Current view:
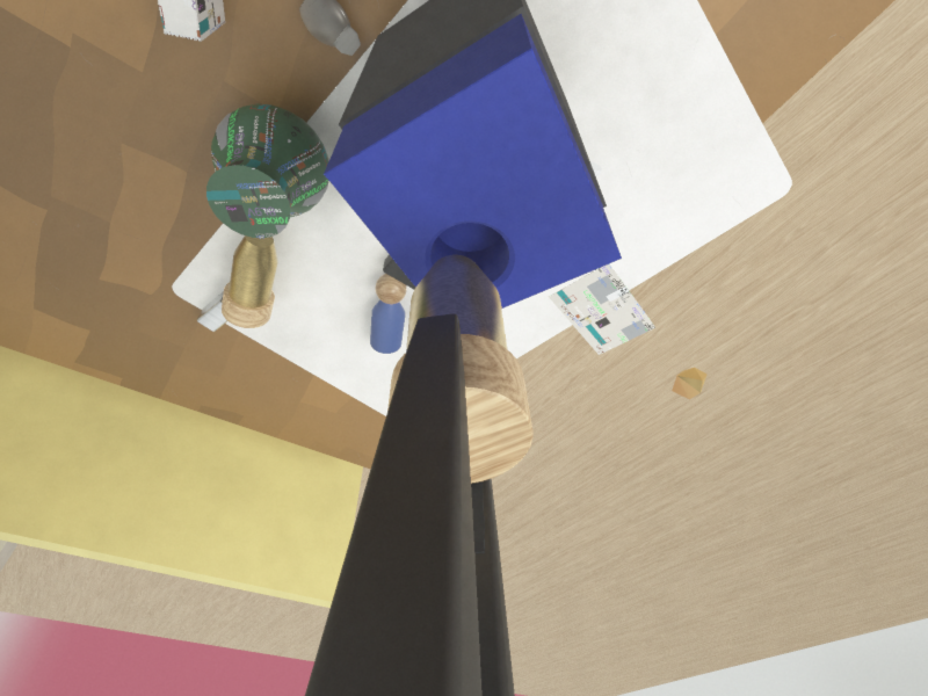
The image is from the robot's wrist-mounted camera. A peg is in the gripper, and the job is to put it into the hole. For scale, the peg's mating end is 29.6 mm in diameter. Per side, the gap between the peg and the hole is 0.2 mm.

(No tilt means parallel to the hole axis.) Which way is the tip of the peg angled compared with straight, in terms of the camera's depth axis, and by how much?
Away from the camera, 5°
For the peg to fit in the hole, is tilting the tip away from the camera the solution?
No
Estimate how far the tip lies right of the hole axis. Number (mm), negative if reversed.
-5.4
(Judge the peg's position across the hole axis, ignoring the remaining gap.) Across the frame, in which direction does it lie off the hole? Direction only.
left
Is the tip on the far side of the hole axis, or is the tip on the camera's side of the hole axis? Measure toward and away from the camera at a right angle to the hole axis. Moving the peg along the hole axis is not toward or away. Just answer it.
camera's side
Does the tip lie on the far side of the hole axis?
no
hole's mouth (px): (470, 260)
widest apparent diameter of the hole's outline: 79 px
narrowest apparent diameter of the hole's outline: 65 px
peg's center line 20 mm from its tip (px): (455, 310)
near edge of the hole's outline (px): (470, 225)
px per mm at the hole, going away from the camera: 2.2
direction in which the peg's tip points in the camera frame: [-0.03, -0.64, 0.77]
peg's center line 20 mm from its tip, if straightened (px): (454, 315)
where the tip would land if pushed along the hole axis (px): (455, 255)
